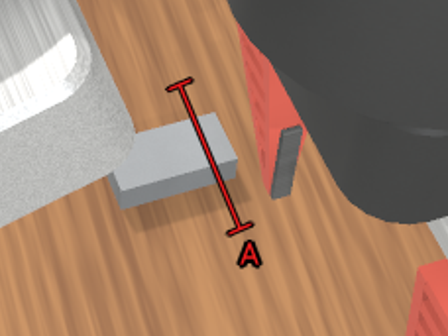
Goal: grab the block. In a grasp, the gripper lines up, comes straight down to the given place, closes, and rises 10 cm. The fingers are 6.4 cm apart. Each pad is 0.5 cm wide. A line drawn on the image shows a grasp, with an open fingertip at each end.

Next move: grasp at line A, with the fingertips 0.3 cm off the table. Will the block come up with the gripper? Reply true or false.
true
